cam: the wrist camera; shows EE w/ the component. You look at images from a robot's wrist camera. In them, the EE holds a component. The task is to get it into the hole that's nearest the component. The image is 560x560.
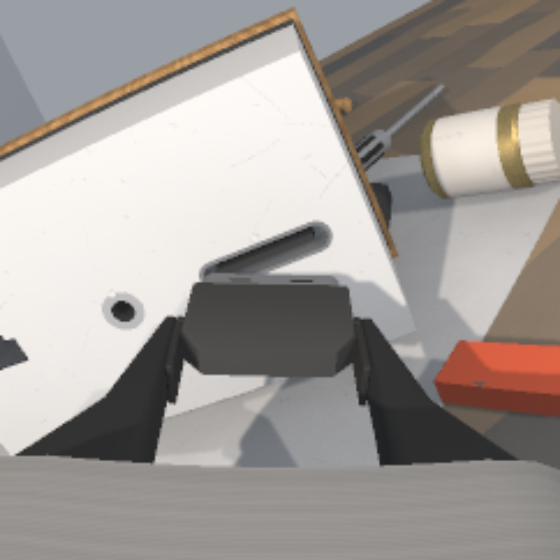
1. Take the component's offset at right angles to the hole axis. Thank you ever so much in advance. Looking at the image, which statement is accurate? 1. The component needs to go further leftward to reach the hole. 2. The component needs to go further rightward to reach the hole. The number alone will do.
1
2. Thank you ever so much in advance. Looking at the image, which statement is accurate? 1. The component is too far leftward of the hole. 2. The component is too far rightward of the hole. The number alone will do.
2
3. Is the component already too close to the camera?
No
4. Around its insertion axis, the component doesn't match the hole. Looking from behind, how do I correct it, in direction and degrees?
Counter-clockwise by 24°
